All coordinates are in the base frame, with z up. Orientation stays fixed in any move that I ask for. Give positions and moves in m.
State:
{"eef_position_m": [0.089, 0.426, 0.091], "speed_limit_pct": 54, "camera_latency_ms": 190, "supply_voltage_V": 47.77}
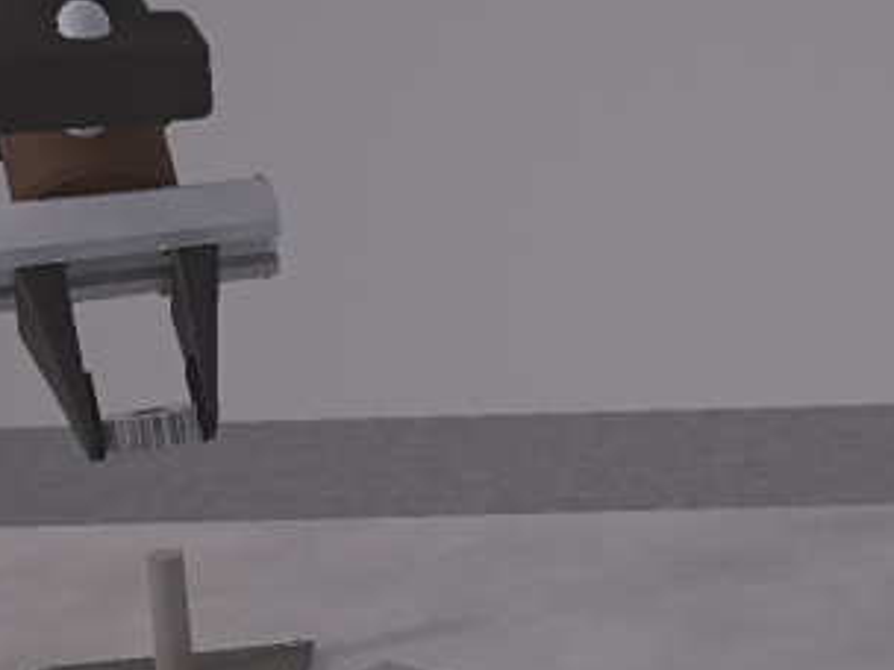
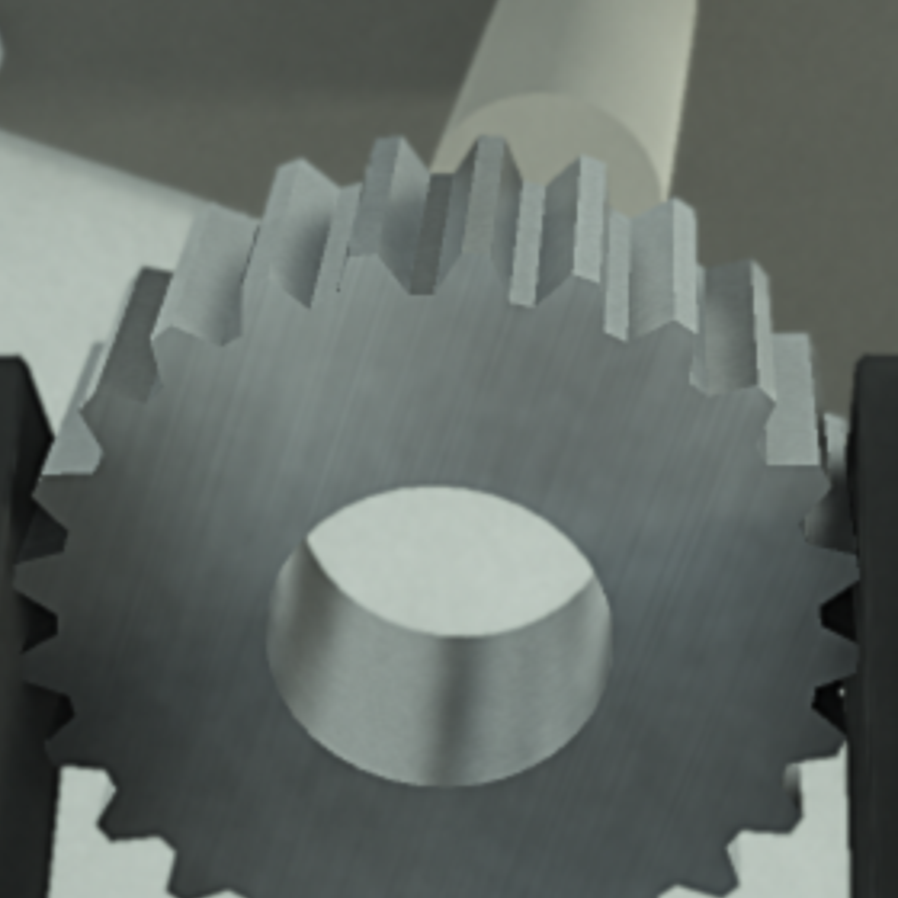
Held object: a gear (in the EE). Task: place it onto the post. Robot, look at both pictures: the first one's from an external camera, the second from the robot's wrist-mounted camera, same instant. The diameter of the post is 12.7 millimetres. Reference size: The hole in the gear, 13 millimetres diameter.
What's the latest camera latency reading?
190 ms
